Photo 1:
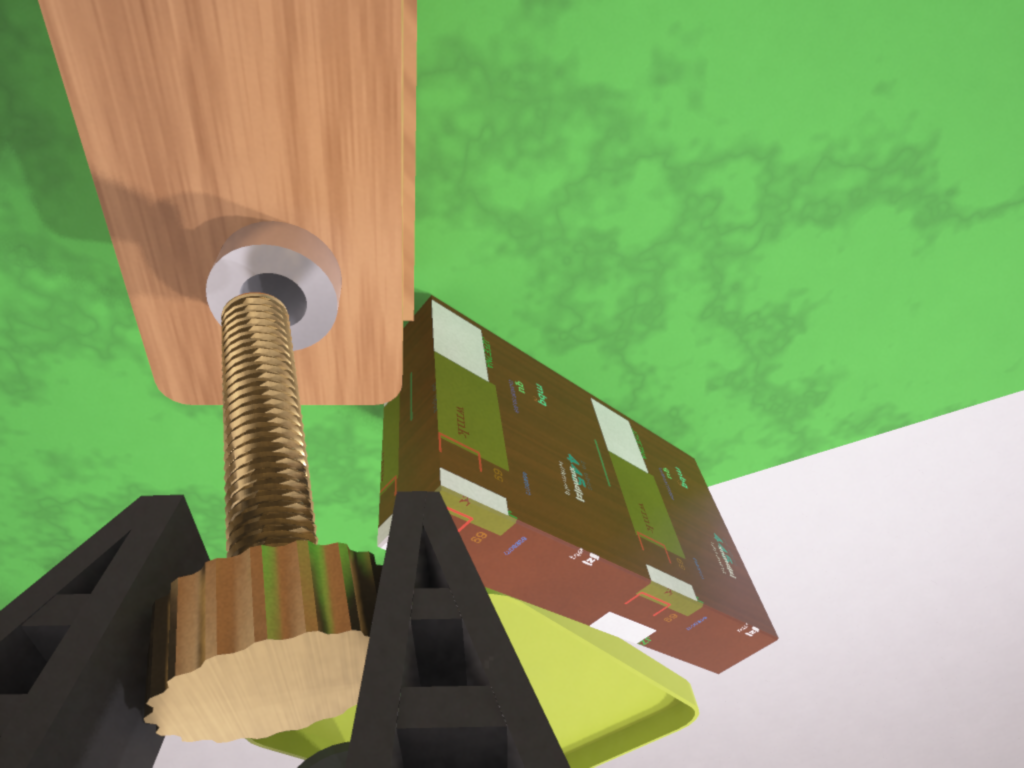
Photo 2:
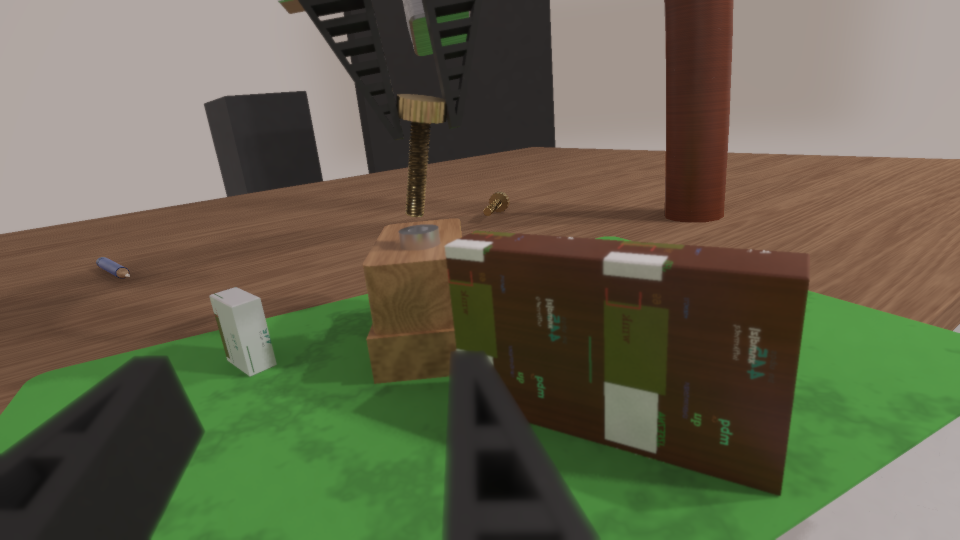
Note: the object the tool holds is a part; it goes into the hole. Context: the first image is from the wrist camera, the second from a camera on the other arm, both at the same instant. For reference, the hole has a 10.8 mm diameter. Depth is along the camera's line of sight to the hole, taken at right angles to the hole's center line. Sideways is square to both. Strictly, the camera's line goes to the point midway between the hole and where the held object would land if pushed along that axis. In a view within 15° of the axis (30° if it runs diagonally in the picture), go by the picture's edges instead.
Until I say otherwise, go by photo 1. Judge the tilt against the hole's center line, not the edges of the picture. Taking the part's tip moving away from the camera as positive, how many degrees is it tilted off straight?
-2°
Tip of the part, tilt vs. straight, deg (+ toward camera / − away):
2°
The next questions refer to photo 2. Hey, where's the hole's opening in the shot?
(418, 229)
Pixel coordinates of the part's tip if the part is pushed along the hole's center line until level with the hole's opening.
(416, 228)
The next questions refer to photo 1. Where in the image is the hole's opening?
(273, 301)
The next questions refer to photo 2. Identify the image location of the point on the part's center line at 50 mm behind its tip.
(421, 114)
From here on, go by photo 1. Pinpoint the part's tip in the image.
(255, 316)
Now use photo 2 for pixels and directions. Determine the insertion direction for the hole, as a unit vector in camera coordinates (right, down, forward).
[0.09, 0.94, 0.32]
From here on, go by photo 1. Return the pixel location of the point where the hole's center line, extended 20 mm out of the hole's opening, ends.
(250, 376)
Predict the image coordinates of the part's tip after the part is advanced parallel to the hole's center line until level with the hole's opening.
(263, 290)
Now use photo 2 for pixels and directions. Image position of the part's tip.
(414, 214)
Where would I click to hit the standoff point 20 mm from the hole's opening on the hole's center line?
(413, 190)
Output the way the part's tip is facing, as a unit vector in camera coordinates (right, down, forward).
[-0.12, 0.90, 0.42]
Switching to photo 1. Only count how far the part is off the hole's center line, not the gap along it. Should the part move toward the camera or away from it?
away
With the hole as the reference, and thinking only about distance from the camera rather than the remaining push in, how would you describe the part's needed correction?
Further from the camera
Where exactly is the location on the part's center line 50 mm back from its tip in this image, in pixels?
(278, 618)
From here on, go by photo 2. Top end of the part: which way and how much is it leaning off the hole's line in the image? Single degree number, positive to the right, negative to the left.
11°
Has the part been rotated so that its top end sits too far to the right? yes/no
yes
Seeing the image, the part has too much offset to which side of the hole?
The left
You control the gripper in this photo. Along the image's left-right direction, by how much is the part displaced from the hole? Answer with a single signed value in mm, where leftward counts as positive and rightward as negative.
+1 mm
